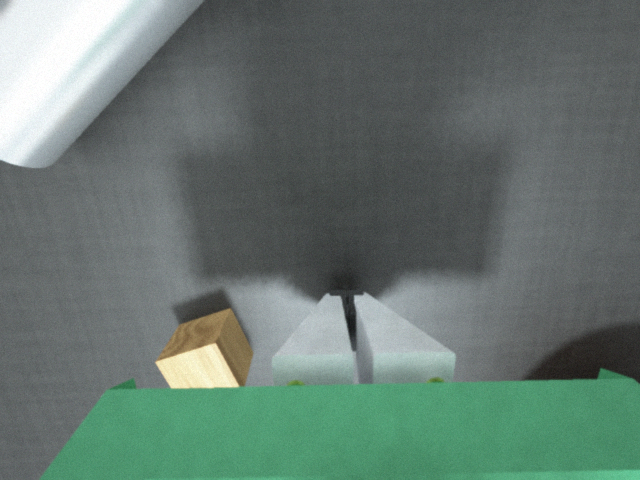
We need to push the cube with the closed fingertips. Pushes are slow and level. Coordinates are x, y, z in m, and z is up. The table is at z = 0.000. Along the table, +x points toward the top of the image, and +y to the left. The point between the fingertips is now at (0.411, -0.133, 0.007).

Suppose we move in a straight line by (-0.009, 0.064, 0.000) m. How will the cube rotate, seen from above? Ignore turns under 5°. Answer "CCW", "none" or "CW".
CCW
